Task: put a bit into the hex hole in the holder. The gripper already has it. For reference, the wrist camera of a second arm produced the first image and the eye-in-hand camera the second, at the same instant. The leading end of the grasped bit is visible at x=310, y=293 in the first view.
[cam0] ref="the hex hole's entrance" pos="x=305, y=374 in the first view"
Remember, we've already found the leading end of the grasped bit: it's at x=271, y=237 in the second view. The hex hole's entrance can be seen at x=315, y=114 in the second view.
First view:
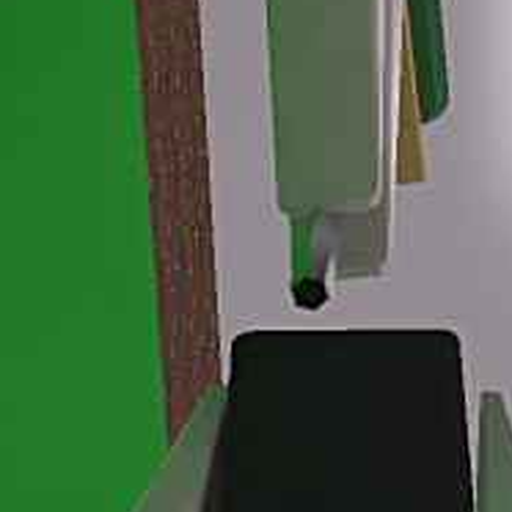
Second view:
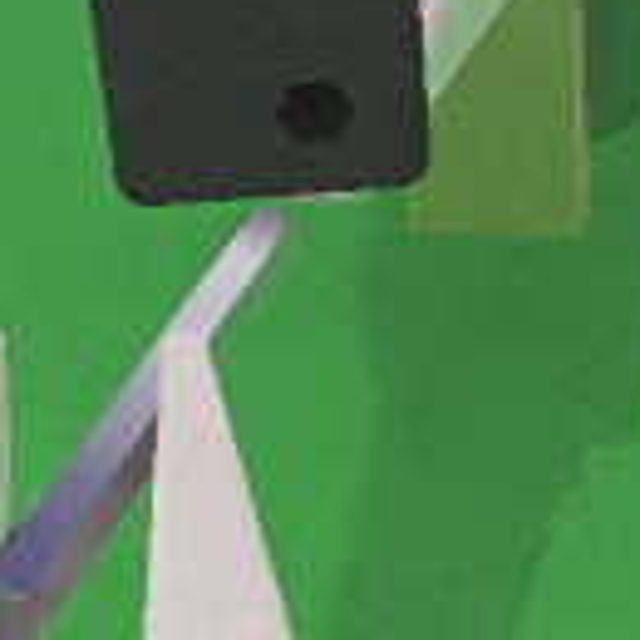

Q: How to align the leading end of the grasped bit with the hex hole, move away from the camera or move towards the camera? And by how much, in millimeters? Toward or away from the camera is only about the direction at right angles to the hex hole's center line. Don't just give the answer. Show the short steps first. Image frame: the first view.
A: The first view: tip at x=310, y=293, hex hole at x=305, y=374
The second view: tip at x=271, y=237, hex hole at x=315, y=114
Let g be the gap along the axis, d the offset away from the first view's camera, and s the offset to the right in the first view
s ≈ 0.4 mm
In the first view it looks 8.3 mm out along the axis: 0.71 g - 0.7 d = 8.3
In the second view it looks -2.7 mm across the axis (right is positive): -0.99 d - 0.11 s = -2.7
Solving: g = 14.3 mm, d = 2.7 mm
Final answer: Towards, 2.7 mm
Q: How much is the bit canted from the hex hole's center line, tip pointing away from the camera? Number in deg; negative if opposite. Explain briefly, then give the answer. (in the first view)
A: Tip at x=310, y=293
20 mm back along its center line: x=323, y=225
If it were straight, that would be at x=311, y=171
The difference has a component of 47.0 px away from the camera
At about 7.04 px/mm, that's 47.0 / 7.04 = 6.7 mm
Its back end leans asin(6.7 / 20) = 20° that way, so its tip points towards the camera
Final answer: -20
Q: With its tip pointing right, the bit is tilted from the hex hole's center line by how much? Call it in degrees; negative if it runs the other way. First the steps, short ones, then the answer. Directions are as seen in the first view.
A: Tip at x=310, y=293
20 mm back along its center line: x=323, y=225
If it were straight, that would be at x=311, y=171
The difference has a component of 12.7 px right
At about 8.96 px/mm, that's 12.7 / 8.96 = 1.4 mm
Its back end leans asin(1.4 / 20) = 4° that way, so its tip points left
Final answer: -4
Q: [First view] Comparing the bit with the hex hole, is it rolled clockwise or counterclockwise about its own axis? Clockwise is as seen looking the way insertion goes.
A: Clockwise
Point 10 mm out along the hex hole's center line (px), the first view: x=306, y=302
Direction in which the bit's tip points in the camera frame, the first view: [-0.01, 0.46, -0.89]
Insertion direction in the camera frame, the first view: [0.04, 0.73, -0.68]
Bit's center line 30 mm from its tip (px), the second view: x=63, y=529
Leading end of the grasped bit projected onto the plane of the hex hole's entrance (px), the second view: x=272, y=113
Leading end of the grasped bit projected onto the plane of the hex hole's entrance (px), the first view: x=309, y=394
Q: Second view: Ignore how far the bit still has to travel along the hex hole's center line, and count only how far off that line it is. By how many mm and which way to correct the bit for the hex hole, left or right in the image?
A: 2.7 mm right
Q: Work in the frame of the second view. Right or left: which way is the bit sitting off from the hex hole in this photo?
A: left
